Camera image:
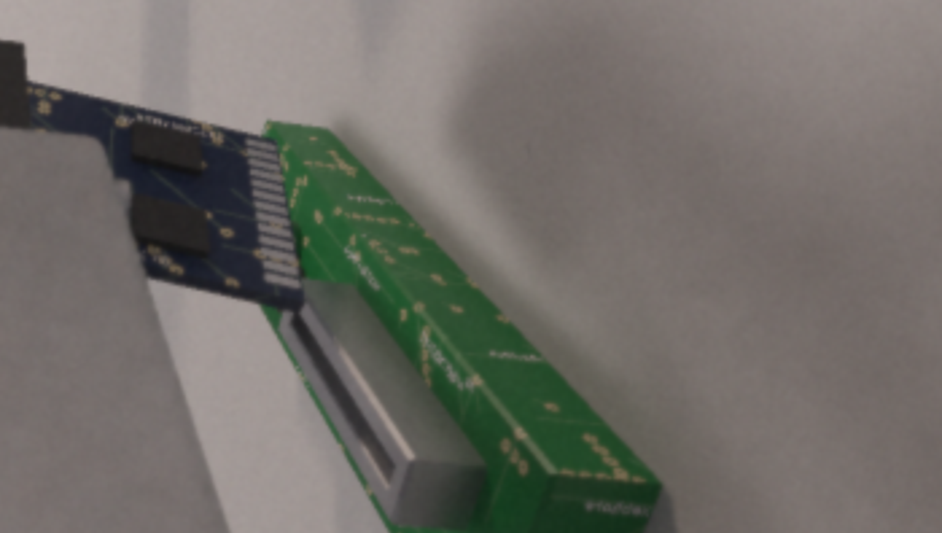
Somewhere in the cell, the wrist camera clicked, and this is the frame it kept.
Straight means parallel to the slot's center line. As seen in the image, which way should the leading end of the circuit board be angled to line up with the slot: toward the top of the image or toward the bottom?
top
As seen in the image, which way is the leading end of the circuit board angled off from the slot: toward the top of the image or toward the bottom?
bottom
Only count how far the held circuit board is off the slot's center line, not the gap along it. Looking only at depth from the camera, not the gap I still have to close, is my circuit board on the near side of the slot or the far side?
It's on the far side.
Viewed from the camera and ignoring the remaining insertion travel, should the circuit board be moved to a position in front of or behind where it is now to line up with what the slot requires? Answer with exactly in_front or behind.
in_front
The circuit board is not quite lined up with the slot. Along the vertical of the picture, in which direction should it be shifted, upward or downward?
Downward
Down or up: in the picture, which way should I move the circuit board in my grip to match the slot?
down
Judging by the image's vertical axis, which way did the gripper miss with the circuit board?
Up
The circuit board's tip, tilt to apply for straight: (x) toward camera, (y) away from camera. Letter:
y
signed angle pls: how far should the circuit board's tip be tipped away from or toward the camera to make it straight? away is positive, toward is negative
+4°
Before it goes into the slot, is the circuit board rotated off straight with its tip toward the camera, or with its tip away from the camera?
It's rotated with its tip toward the camera.
